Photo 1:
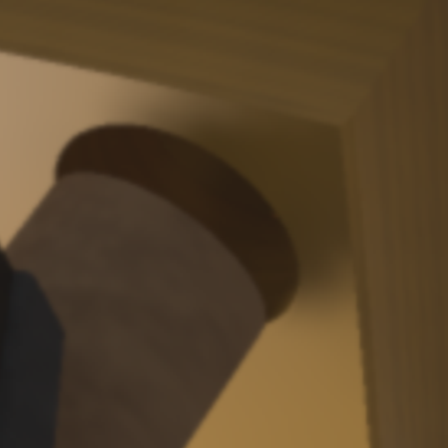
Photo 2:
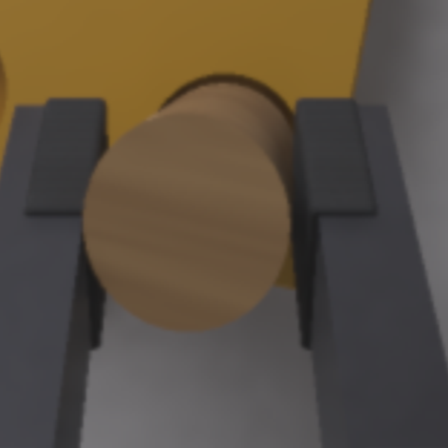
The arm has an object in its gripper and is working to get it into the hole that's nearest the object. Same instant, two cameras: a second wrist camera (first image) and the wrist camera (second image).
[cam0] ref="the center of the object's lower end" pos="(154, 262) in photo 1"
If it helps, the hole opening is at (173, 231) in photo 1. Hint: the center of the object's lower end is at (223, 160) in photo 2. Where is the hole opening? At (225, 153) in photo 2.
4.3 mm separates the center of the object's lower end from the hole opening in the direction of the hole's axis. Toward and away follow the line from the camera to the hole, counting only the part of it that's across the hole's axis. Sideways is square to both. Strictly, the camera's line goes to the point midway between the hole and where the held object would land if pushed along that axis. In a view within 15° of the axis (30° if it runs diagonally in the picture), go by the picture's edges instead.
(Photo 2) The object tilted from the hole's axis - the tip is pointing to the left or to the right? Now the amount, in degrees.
6.2° right
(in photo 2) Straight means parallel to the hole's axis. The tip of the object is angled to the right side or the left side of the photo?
It is angled to the right side.
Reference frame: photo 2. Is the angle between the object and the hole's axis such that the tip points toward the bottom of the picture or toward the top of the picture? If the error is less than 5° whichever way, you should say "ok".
Down
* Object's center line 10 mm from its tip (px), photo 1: (100, 339)
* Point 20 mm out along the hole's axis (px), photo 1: (74, 374)
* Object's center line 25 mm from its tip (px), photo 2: (208, 183)
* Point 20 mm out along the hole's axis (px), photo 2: (228, 186)
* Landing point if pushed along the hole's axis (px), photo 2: (223, 153)
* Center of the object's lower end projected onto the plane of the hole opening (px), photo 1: (174, 234)
